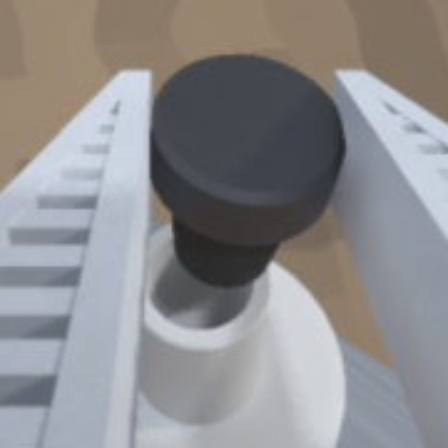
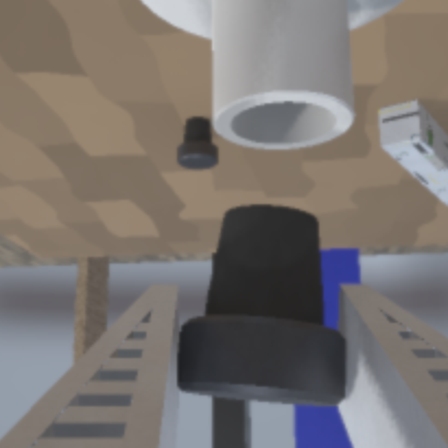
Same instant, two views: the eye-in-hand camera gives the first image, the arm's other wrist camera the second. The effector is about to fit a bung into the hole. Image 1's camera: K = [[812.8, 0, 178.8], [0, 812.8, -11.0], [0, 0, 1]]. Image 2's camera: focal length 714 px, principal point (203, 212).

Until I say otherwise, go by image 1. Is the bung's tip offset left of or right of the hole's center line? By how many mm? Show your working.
Tip at (222, 241), hole at (199, 278)
Gap along the axis ≈ 17.0 mm
Pushed straight in, it lands at (219, 307)
Its miss has a component of 20.8 px right
Scale that way ≈ 6.55 px/mm
Offset = 20.8 / 6.55 = 3.2 mm
Answer: Right, 3.2 mm
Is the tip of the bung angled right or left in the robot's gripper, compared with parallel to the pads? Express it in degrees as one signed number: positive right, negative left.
-5
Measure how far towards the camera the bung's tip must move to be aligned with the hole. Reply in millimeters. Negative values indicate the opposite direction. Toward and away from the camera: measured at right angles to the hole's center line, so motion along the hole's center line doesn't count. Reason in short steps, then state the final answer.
Image 1: tip at (222, 241), hole at (199, 278)
Image 2: tip at (270, 218), hole at (283, 124)
Let g be the gap along the axis, d the offset away from image 1's camera, and s the offset to the right in image 1
s ≈ 3.2 mm
In image 1 it looks 4.8 mm out along the axis: 0.52 g + 0.86 d - 0.02 s = 4.8
In image 2 it looks 13.6 mm out along the axis: 0.92 g + 0.39 d - 0.07 s = 13.6
Solving: g = 17.0 mm, d = -4.6 mm
Answer: -4.6
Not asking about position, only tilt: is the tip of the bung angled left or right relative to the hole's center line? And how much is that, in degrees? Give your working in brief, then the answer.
Tip at (222, 241)
20 mm back along its center line: (243, 147)
If it were straight, that would be at (228, 147)
The difference has a component of 15.4 px right
At about 8.23 px/mm, that's 15.4 / 8.23 = 1.9 mm
Its tail end leans asin(1.9 / 20) = 5° that way, so its tip points left
Answer: Left, 5 degrees
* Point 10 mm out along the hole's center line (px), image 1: (200, 241)
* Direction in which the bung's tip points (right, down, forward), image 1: [-0.09, 0.77, 0.63]
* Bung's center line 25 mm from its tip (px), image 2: (258, 394)
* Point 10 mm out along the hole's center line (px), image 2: (285, 183)
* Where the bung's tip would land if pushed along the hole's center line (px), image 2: (267, 111)
